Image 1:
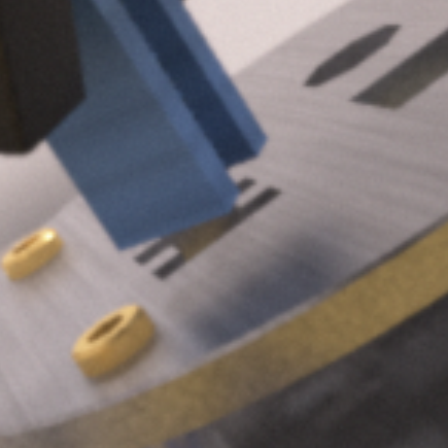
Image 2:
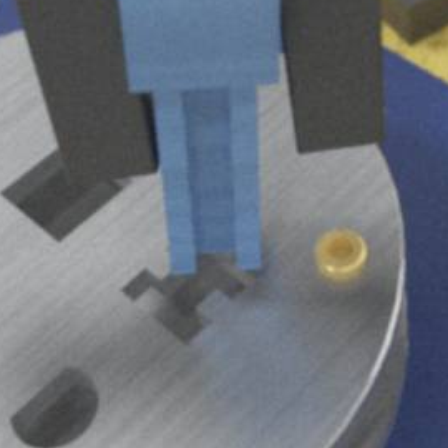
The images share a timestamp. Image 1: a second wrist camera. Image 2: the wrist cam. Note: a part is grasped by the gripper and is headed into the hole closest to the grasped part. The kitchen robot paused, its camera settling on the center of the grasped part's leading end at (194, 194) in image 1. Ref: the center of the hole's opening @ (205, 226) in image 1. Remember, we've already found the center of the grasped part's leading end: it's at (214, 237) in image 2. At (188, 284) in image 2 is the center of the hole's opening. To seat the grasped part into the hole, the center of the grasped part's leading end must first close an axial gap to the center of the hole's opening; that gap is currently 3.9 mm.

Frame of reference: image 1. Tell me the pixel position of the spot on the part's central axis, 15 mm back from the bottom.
(94, 38)
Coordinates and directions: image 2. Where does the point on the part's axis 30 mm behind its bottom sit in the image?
(203, 46)
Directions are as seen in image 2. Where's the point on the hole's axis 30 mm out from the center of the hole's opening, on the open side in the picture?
(141, 123)
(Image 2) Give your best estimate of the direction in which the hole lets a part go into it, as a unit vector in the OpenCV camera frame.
[0.07, 0.68, 0.73]
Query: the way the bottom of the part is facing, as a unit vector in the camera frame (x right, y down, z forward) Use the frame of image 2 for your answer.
[-0.03, 0.75, 0.66]
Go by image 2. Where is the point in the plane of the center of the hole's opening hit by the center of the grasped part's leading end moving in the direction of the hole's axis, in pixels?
(219, 255)
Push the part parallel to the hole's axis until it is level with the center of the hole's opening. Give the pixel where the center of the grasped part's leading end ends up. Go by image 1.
(221, 234)
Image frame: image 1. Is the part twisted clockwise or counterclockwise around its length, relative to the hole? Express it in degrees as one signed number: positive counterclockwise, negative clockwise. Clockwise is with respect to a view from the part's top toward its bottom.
-41.4
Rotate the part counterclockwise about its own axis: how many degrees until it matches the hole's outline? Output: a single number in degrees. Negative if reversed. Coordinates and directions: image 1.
41.4
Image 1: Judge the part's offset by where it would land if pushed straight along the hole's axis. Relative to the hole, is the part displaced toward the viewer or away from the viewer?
Toward the viewer
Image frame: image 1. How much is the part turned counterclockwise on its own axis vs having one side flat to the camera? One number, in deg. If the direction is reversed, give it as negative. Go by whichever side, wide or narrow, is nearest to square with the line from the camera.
-33.9
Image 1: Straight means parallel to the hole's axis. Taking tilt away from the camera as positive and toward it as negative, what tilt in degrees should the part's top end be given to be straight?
+8.1°
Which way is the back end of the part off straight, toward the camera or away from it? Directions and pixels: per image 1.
Toward the camera, by 8.1°.
